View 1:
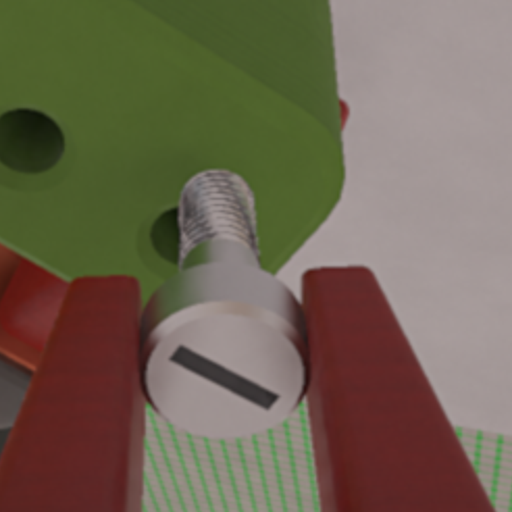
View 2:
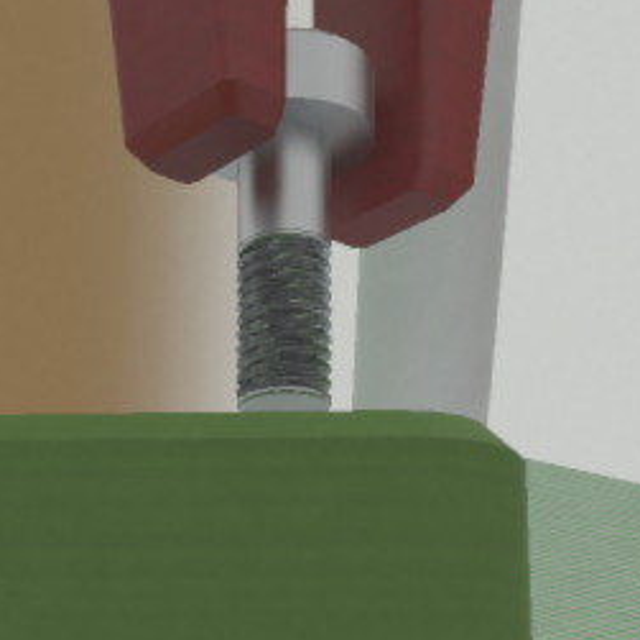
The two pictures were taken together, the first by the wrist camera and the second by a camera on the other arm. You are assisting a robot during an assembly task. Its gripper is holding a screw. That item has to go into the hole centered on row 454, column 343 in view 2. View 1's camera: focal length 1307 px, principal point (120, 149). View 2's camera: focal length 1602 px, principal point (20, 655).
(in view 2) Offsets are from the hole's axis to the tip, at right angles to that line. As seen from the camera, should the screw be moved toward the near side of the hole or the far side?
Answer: near
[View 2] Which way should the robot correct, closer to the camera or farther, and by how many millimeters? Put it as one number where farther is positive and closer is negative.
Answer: -7.8 mm
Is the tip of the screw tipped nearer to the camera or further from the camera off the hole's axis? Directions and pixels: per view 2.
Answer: nearer
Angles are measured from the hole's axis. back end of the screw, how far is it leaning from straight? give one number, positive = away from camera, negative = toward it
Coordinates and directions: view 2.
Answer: +4°
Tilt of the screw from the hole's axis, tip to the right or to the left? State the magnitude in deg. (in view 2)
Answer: left, 1°
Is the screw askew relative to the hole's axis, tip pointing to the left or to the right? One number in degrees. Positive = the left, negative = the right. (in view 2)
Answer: +1
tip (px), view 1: (216, 199)
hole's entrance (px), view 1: (186, 244)
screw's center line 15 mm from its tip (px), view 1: (221, 309)
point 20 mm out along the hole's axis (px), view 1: (171, 402)
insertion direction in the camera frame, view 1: [0.10, -0.52, 0.85]
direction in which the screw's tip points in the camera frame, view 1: [0.04, -0.48, 0.87]
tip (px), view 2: (283, 408)
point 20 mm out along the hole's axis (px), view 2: (336, 113)
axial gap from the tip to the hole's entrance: 5.0 mm
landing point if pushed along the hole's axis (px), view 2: (285, 487)
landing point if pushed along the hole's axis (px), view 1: (218, 166)
